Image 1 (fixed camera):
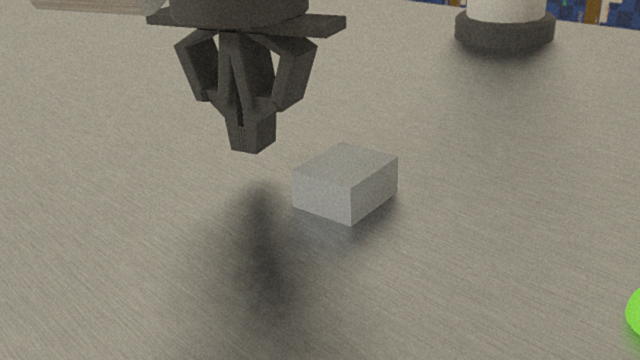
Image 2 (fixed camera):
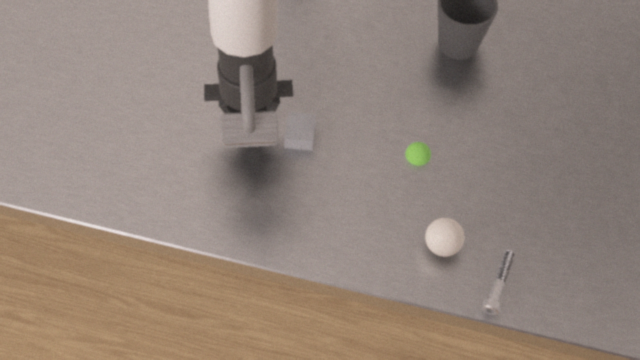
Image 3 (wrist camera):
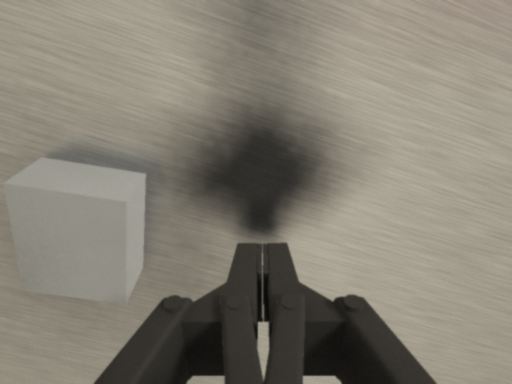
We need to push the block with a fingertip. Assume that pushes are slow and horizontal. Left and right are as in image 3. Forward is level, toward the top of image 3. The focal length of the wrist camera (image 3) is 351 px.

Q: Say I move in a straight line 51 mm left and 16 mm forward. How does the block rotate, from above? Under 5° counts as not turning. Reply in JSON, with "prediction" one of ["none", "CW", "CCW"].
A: {"prediction": "CCW"}

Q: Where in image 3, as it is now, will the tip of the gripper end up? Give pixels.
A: (96, 225)

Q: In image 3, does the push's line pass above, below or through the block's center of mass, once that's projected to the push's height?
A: Above it

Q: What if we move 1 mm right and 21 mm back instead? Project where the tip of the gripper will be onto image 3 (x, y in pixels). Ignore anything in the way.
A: (264, 313)

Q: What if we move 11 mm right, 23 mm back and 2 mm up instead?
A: (292, 322)
